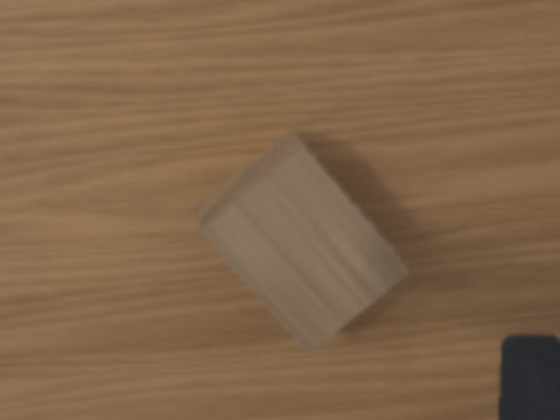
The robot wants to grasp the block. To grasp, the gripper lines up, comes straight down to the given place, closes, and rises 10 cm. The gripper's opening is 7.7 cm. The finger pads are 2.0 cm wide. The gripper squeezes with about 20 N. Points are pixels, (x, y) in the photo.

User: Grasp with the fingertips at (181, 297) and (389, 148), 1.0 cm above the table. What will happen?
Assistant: It's held firmly, and lifts cleanly.
